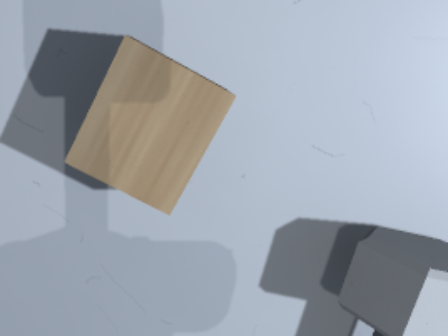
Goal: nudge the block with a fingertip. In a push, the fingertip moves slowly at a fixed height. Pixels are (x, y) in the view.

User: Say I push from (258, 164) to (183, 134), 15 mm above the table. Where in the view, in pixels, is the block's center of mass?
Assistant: (149, 122)

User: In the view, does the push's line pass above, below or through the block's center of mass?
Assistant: Through it

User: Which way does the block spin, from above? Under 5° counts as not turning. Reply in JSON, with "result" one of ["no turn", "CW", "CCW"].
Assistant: {"result": "no turn"}
